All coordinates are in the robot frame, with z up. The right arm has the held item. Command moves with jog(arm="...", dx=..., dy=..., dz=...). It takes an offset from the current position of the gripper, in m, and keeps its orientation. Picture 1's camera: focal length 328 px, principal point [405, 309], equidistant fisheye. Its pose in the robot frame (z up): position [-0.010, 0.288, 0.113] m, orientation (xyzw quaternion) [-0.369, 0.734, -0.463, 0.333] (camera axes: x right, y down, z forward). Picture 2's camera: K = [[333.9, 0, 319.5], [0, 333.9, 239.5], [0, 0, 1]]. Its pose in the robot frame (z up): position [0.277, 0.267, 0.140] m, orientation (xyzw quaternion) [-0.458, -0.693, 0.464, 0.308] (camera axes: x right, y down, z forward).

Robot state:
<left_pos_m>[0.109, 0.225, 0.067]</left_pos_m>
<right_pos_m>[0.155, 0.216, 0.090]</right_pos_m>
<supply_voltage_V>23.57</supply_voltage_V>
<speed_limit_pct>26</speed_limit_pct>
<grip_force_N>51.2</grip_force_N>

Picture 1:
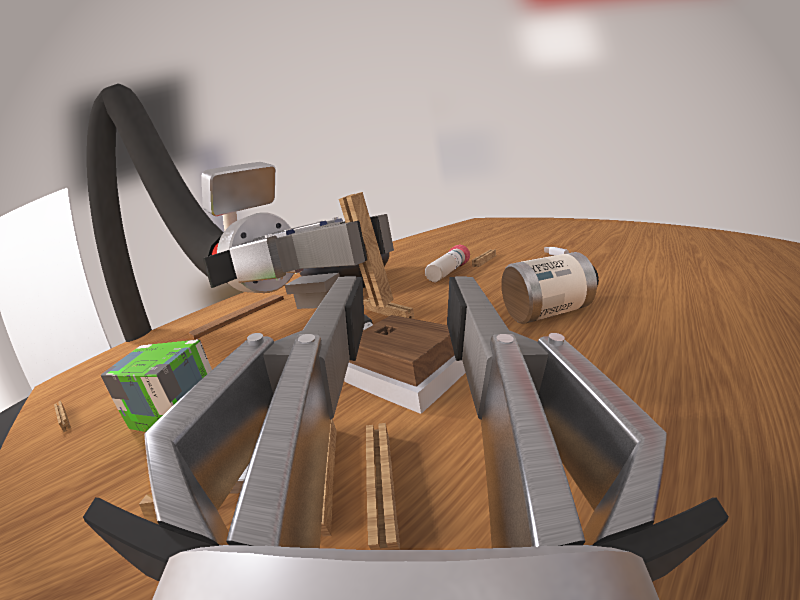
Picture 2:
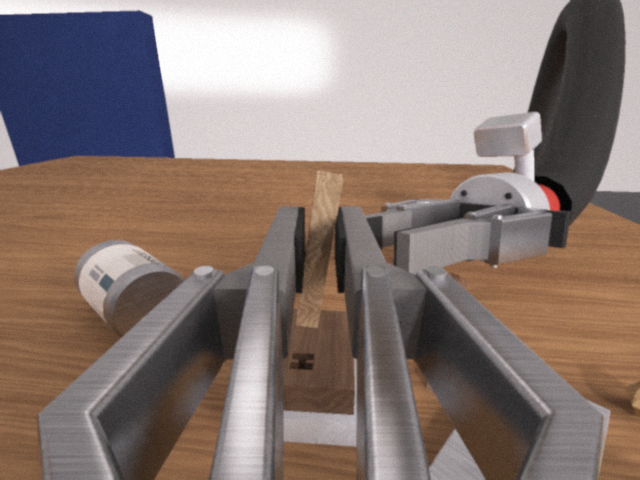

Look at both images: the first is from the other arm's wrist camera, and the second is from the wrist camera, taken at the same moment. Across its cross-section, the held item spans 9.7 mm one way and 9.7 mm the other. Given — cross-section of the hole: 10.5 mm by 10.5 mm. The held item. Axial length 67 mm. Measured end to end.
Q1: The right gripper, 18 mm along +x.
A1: jog(arm="right", dx=0.018, dy=0.000, dz=0.000)
